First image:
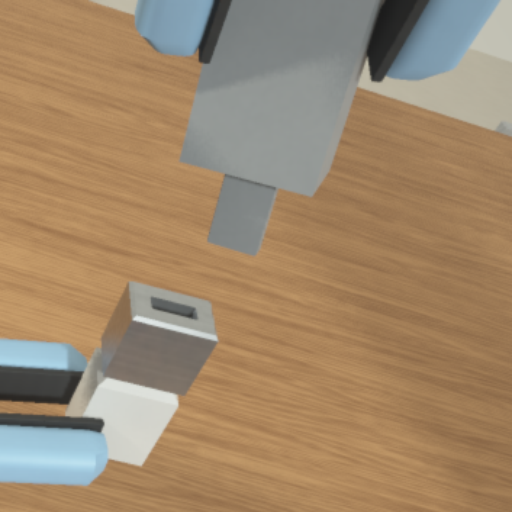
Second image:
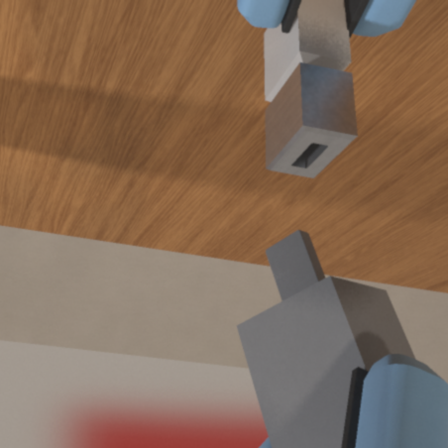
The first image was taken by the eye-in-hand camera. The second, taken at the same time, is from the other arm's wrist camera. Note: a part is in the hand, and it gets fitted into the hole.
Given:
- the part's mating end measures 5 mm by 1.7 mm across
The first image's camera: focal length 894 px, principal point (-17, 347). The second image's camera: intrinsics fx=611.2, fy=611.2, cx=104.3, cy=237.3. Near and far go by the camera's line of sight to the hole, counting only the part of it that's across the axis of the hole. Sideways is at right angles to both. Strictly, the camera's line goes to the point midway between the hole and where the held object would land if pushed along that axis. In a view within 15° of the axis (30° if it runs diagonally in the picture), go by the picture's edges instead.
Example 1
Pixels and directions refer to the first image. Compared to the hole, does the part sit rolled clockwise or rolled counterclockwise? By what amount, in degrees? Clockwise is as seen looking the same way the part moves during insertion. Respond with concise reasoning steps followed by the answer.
Across its leading end, its midline runs from (208, 239) to (257, 254)
Matched to the hole, that would run from (208, 243) to (257, 249)
So it's rolled about 27° clockwise
So: clockwise, 27°
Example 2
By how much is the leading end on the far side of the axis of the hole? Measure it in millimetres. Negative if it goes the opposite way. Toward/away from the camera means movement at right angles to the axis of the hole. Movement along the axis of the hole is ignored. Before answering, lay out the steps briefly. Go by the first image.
The first image: leading end at (232, 246), hole at (174, 308)
The second image: leading end at (286, 241), hole at (309, 156)
Let g be the gap along the axis, d the offset away from the first image's camera, and s the offset to the right in the first image
s ≈ 2.2 mm
In the first image it looks 8.0 mm out along the axis: 0.82 g + 0.57 d - 0.01 s = 8.0
In the second image it looks -2.9 mm across the axis (right is positive): 0.62 d - 0.79 s = -2.9
Solving: g = 11.1 mm, d = -1.9 mm
So: -1.9
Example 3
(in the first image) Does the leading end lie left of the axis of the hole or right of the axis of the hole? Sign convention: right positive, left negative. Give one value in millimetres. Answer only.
2.2
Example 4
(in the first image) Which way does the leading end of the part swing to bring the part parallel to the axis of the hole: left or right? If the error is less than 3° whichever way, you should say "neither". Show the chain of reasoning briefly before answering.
Leading end at (232, 246)
20 mm back along its center line: (292, 37)
If it were straight, that would be at (339, 62)
The difference has a component of 52.9 px left
At about 11.84 px/mm, that's 52.9 / 11.84 = 4.5 mm
Its tail end leans asin(4.5 / 20) = 13° that way, so its leading end points right
So: left
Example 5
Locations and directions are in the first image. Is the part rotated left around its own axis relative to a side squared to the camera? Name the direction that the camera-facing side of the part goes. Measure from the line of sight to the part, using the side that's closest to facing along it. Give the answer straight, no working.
yes
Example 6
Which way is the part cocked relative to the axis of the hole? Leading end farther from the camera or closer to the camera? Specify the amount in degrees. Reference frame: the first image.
closer, 9°
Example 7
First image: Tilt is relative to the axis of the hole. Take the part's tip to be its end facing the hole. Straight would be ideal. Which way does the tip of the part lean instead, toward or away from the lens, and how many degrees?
Toward the lens, 9°
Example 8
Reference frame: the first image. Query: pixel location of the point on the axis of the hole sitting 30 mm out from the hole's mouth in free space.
(313, 56)
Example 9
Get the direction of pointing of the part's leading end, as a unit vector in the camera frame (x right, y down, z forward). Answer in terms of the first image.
[-0.13, 0.86, 0.49]
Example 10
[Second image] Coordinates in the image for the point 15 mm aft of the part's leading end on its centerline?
(331, 369)
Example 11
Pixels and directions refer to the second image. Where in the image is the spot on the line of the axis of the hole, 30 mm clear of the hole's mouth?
(321, 414)
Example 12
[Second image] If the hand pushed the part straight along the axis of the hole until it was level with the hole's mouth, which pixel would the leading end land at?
(283, 157)
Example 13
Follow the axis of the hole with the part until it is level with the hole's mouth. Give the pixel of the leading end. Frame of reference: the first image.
(186, 326)
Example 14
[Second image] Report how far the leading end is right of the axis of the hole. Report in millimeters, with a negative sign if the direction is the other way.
-2.9
